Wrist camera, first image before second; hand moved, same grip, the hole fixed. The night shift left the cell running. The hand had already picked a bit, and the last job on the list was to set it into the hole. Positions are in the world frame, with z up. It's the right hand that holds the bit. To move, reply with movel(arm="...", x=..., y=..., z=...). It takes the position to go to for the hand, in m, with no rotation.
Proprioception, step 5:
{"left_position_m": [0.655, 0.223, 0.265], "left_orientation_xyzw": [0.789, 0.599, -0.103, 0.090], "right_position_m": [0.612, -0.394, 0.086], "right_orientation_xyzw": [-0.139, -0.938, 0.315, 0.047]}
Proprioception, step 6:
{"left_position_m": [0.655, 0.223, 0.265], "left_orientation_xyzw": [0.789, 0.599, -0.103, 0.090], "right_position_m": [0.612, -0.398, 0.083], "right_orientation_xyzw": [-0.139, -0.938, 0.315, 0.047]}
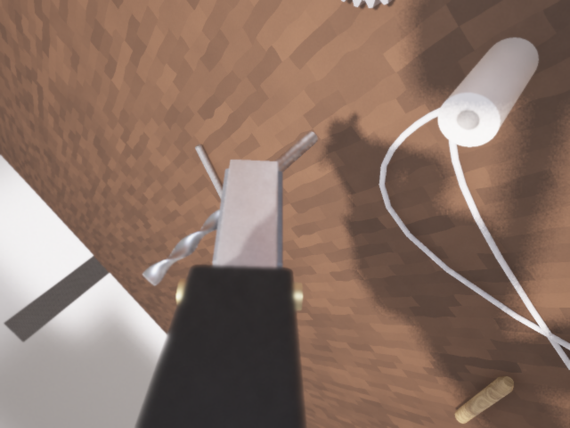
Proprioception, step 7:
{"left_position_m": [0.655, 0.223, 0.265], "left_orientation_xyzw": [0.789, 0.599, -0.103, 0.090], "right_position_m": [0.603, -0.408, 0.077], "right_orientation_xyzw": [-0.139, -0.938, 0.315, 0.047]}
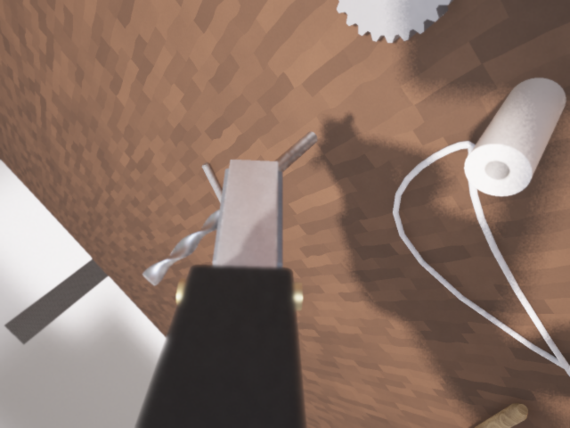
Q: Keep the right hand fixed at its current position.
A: movel(arm="right", x=0.603, y=-0.408, z=0.077)
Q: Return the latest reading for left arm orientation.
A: [0.789, 0.599, -0.103, 0.090]
